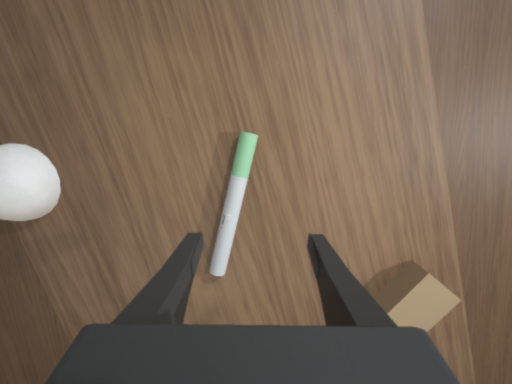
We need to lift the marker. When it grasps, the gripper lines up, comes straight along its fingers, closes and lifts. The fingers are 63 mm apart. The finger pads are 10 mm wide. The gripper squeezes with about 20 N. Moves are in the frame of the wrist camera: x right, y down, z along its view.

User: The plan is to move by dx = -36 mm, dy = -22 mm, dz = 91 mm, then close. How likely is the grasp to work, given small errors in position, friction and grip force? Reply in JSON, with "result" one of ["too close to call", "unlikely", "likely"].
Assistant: {"result": "likely"}

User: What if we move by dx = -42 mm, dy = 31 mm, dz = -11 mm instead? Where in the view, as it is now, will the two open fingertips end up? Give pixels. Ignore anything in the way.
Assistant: [123, 298] and [236, 299]

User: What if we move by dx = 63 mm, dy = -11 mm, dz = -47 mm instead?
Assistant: [331, 232] and [482, 234]

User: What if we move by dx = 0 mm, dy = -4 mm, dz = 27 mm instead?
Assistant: [211, 226] and [299, 227]

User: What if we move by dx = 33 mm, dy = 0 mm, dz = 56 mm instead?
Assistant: [256, 226] and [333, 226]

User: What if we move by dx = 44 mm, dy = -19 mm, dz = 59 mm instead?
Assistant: [271, 202] and [346, 203]

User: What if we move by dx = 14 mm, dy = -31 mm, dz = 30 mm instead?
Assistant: [231, 188] and [318, 189]

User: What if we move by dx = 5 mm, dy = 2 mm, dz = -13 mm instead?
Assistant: [207, 246] and [321, 248]

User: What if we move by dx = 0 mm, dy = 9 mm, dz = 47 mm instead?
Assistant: [215, 239] and [295, 240]
